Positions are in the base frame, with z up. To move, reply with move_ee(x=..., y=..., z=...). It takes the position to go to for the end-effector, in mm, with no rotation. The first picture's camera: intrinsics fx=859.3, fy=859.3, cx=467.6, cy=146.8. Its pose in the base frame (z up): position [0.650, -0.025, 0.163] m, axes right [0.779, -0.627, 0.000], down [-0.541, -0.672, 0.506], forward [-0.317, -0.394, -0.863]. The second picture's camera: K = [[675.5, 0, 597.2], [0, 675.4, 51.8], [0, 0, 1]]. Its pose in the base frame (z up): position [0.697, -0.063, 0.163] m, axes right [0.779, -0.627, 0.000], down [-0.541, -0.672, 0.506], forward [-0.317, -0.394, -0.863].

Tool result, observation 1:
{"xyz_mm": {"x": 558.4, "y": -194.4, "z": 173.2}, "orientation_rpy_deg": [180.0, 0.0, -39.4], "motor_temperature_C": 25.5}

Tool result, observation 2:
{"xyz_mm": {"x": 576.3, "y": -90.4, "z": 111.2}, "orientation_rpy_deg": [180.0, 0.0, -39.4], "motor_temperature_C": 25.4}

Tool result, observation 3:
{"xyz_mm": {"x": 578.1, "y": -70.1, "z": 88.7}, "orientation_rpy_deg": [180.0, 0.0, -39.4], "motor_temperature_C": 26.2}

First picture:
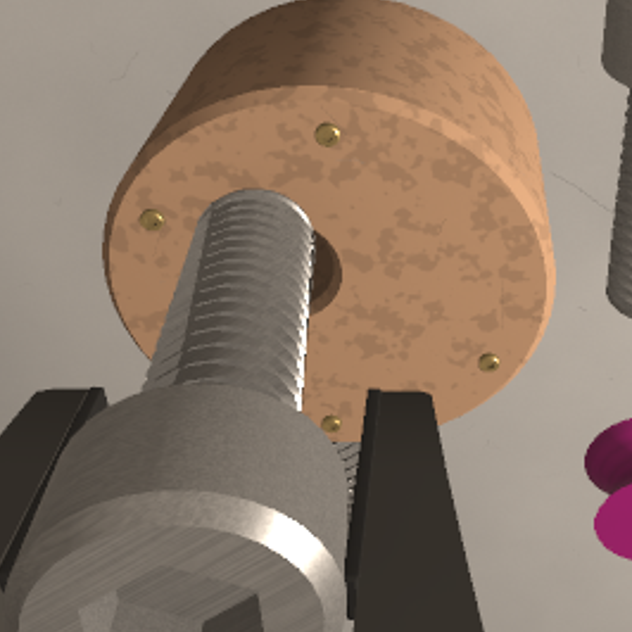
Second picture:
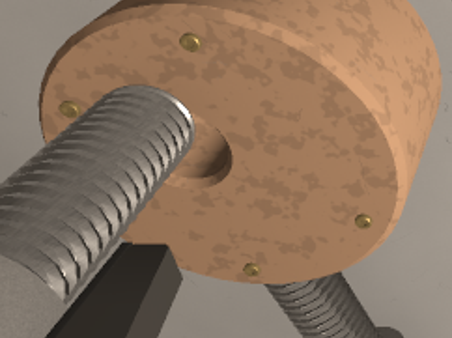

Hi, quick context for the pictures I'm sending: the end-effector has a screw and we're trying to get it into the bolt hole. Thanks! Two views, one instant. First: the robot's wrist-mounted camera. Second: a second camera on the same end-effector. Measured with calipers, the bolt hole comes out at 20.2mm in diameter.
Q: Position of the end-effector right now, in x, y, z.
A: {"x": 578.1, "y": -70.1, "z": 88.7}
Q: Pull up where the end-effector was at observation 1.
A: {"x": 558.4, "y": -194.4, "z": 173.2}
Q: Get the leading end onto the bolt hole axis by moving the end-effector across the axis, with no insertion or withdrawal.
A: move_ee(x=572.8, y=-78.7, z=88.7)
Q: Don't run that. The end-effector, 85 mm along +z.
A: move_ee(x=578.1, y=-70.1, z=173.7)
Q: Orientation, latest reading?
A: [180.0, 0.0, -39.4]
